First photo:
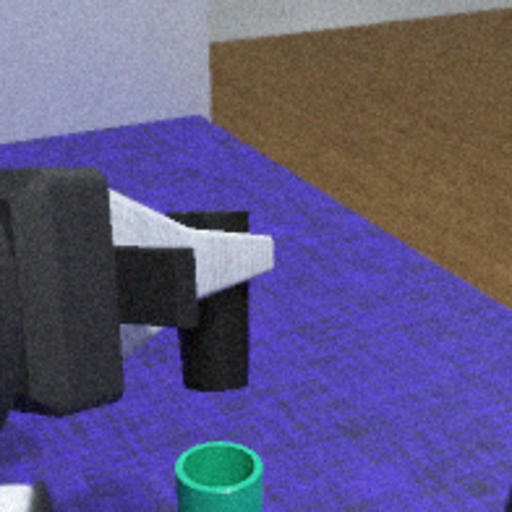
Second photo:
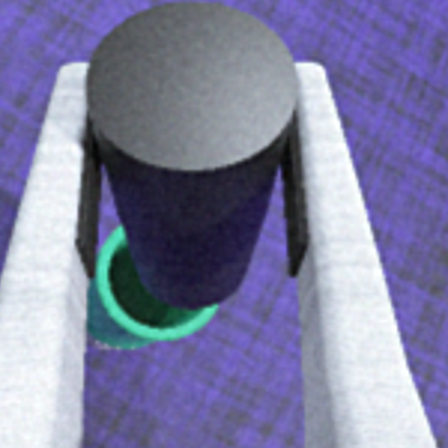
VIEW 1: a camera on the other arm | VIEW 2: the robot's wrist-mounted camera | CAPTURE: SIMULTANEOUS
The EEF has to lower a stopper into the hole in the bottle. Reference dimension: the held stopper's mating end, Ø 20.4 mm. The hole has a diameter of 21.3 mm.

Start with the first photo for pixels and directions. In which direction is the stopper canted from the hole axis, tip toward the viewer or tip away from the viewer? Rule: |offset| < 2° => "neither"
Toward
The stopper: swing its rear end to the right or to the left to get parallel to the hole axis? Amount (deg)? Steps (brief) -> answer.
Tip at (216, 385)
30 mm back along its center line: (210, 273)
If it were straight, that would be at (213, 283)
The difference has a component of 2.0 px to the left
At about 3.84 px/mm, that's 2.0 / 3.84 = 0.5 mm
Its rear end leans asin(0.5 / 30) = 1° that way, so its tip points to the right
Final answer: 1° right
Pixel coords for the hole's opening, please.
(218, 465)
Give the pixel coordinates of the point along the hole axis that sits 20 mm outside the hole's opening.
(217, 407)
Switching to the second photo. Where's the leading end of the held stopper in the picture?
(192, 256)
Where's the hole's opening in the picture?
(162, 275)
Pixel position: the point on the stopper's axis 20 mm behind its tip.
(191, 197)
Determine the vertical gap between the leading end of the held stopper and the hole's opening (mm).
27.1
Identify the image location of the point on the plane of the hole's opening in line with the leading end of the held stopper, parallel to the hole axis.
(162, 275)
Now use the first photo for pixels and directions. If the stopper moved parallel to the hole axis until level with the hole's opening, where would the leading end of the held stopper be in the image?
(218, 465)
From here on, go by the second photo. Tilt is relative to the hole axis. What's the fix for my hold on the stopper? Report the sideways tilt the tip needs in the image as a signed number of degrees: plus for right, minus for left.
-12°
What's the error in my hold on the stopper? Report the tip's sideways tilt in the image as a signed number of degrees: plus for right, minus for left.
12°
